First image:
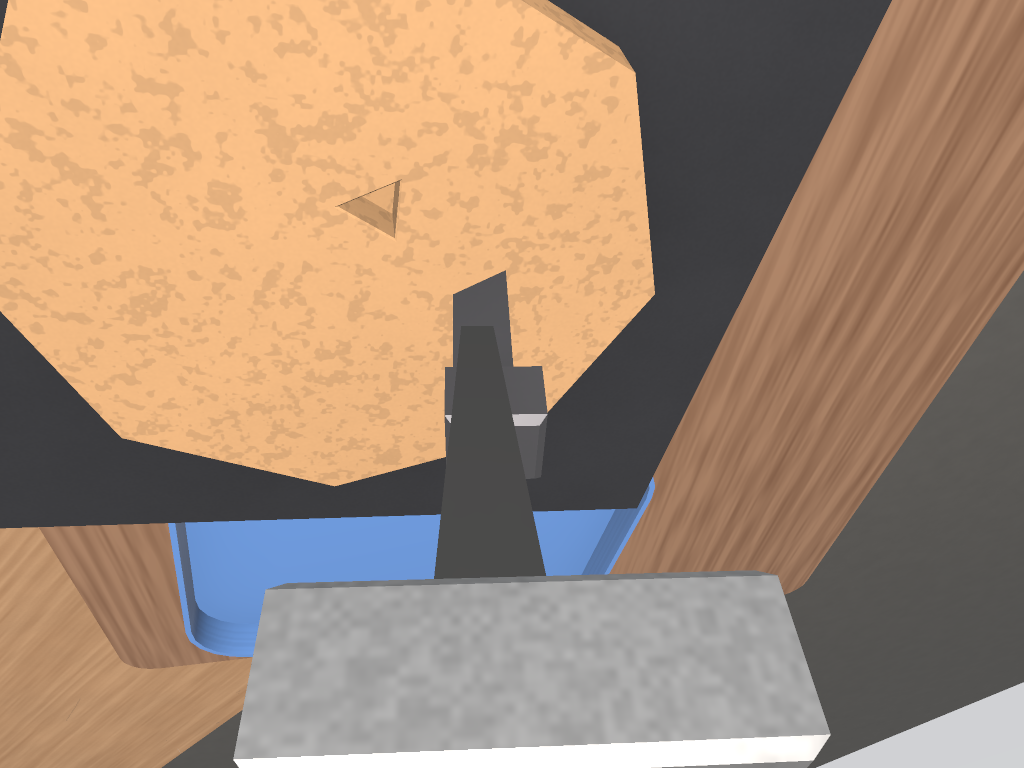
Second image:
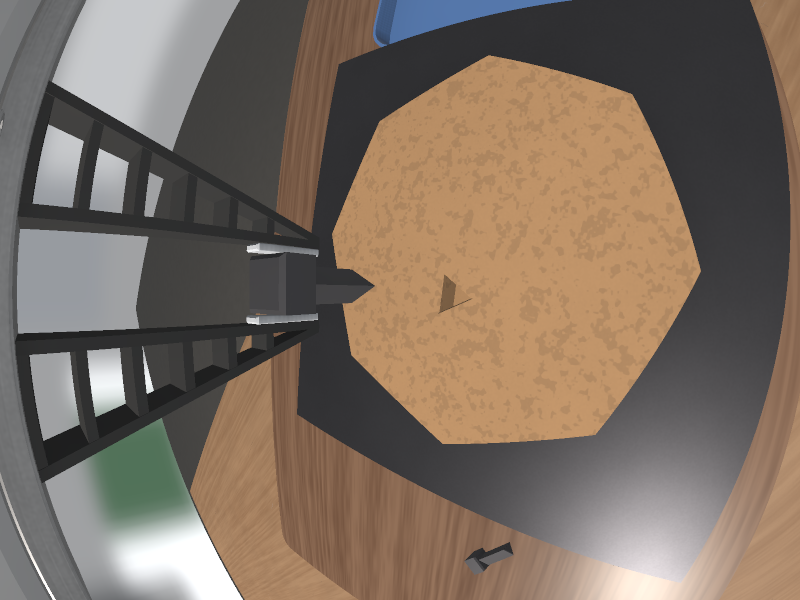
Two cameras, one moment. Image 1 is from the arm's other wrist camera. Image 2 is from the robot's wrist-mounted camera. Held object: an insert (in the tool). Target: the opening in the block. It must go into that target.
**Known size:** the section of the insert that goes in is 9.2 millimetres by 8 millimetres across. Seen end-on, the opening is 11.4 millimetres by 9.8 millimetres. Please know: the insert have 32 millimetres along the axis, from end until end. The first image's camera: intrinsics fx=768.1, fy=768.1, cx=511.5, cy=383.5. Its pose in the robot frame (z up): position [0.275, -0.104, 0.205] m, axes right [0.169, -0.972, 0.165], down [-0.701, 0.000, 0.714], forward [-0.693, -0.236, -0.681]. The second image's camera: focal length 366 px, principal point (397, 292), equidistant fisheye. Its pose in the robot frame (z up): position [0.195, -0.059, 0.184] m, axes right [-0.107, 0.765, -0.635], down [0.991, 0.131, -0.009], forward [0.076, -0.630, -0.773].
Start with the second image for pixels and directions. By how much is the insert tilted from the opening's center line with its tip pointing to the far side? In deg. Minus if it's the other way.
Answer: 6
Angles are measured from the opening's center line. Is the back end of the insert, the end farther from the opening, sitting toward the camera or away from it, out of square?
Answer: Toward the camera
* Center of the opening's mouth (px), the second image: (450, 294)
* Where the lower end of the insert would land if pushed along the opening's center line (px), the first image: (469, 215)
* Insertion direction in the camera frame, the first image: [-0.17, -0.71, 0.68]
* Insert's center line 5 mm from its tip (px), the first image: (488, 314)
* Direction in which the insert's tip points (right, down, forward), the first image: [-0.05, -0.71, 0.70]
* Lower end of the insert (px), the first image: (487, 293)
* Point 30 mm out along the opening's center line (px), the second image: (380, 294)
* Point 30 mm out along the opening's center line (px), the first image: (387, 329)
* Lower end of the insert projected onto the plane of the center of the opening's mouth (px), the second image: (408, 287)
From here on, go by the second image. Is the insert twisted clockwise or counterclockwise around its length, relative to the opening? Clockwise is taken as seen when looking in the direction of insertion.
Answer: Counterclockwise
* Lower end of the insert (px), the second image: (360, 286)
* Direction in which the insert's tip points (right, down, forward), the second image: [0.54, 0.00, 0.84]
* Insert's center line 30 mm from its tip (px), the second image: (270, 284)
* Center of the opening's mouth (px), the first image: (377, 210)
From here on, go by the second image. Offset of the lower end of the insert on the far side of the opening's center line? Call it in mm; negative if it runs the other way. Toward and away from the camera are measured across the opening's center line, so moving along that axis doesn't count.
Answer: 15.6
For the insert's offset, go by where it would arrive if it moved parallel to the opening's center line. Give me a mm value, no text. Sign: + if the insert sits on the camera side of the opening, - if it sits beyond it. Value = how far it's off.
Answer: -15.6
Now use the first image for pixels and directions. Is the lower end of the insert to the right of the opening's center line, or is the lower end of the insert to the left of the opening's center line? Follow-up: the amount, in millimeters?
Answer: Right, 15.3 mm
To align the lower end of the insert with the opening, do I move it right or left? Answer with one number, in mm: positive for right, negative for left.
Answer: -15.3
